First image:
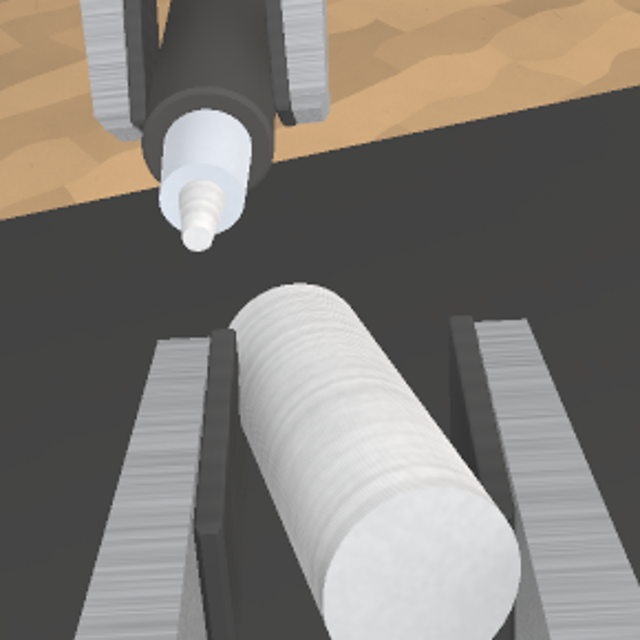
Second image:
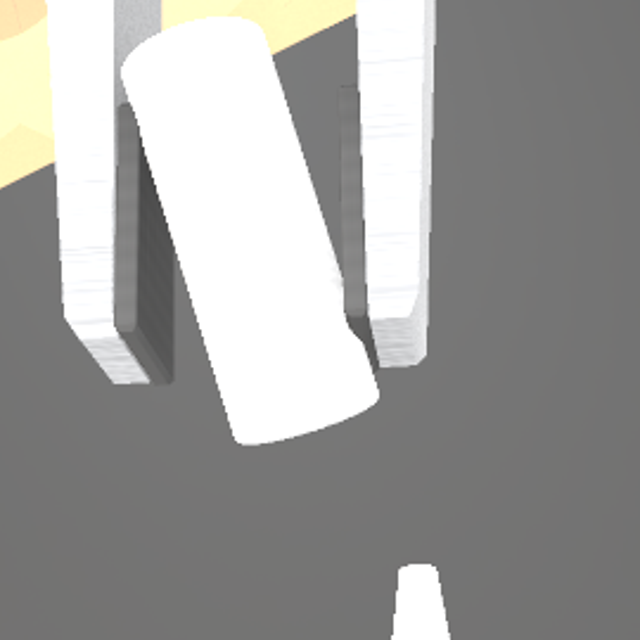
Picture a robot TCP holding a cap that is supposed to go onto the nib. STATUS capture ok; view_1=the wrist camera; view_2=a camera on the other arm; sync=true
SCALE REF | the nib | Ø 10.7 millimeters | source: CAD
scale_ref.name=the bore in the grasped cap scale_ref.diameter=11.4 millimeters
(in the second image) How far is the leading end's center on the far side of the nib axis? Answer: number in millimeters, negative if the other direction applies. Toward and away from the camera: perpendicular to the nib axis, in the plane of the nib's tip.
3.8

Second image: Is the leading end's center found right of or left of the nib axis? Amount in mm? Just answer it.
9.6 mm left

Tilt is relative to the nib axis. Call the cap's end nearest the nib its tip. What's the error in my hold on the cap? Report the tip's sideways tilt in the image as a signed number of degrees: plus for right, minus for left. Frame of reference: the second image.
16°

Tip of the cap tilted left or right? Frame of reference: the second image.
Right

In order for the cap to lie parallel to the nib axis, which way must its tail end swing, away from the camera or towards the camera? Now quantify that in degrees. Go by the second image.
12 deg away

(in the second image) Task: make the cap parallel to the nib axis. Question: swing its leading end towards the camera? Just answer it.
yes
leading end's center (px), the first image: (291, 352)
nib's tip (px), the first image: (197, 238)
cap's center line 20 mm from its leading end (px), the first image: (352, 459)
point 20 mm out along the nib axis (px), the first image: (183, 364)
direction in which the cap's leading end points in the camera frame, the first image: [-0.24, -0.15, 0.96]
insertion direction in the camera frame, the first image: [0.00, -0.40, 0.92]
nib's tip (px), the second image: (418, 569)
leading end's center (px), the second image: (308, 421)
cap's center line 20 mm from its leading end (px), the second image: (245, 221)
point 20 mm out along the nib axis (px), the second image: (409, 358)
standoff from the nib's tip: 15.7 mm
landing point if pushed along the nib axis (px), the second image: (311, 583)
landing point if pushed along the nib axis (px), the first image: (291, 256)

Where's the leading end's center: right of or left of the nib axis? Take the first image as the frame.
right
